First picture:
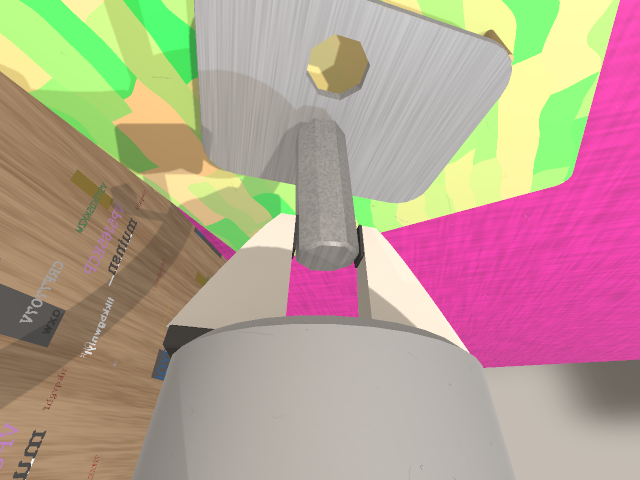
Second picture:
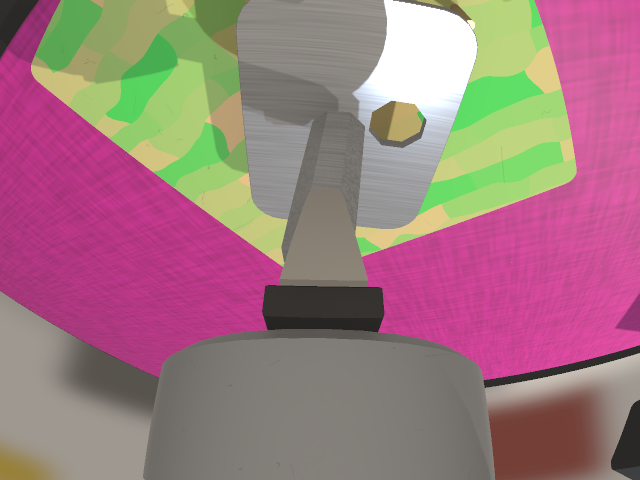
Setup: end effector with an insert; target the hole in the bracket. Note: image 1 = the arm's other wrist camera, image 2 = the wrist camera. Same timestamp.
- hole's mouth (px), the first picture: [337, 70]
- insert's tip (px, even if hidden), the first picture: [319, 137]
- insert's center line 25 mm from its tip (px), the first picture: [322, 173]
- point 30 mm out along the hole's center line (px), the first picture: [340, 107]
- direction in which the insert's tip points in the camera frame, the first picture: [-0.04, -0.86, 0.51]
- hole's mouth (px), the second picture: [397, 125]
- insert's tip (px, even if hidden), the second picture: [338, 130]
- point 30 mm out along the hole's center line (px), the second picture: [403, 164]
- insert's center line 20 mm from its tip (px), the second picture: [333, 159]
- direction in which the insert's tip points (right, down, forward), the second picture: [0.15, -0.83, 0.54]
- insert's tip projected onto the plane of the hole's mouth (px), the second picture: [339, 116]
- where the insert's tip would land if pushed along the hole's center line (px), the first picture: [319, 123]
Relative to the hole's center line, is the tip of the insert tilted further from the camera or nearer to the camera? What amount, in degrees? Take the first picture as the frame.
4° nearer
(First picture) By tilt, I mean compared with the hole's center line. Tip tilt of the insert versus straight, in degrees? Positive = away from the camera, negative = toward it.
-4°
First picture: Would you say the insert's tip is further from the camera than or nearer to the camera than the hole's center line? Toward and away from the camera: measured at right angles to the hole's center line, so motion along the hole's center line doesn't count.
further
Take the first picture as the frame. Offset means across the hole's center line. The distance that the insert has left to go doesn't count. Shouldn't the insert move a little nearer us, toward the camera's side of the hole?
Yes
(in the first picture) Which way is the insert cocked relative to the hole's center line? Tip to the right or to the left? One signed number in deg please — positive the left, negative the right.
+2
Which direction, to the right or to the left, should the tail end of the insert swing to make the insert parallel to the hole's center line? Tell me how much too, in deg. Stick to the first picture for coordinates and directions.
2° left
